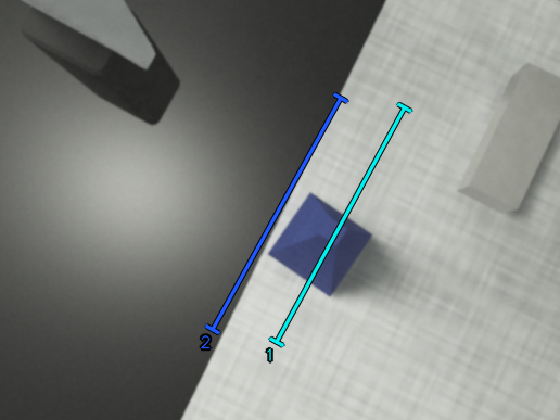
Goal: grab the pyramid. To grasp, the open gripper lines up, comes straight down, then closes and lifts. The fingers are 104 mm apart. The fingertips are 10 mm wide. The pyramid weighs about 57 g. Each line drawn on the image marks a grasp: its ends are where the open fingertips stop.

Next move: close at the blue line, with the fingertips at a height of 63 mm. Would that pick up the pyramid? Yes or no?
No
